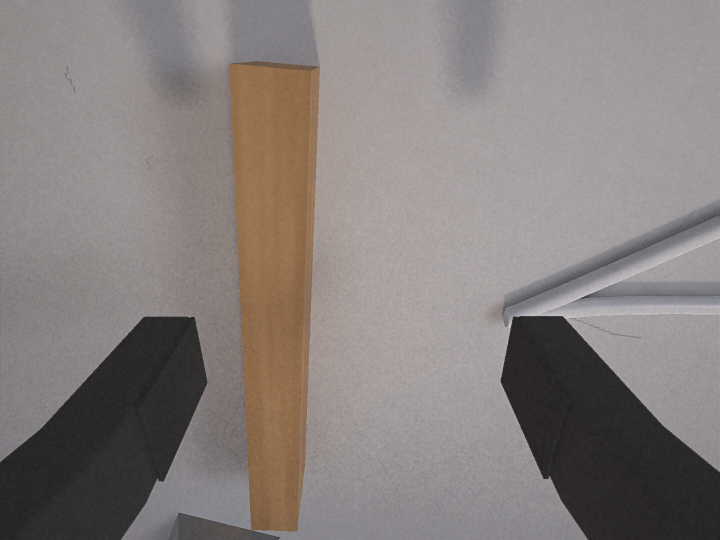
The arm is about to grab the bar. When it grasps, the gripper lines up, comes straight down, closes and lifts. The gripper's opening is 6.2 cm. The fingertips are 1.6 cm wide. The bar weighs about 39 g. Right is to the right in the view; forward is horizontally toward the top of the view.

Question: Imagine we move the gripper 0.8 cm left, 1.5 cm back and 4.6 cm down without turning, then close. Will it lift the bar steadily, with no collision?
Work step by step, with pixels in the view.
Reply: Open fingertips: [229, 299] and [427, 299]
Their height above the table: 0.5 cm
Way in: clear.
The fingers overlap it by 2.2 cm from their tips.
Width at the pads: 1.6 cm
Once gripped, the pads press on it head-on.
Weight: about 39 g
Center of mass: [280, 334], 0.7 cm horizontally from the middle of where it's gripped
The pads can hold that.
Answer: Yes.
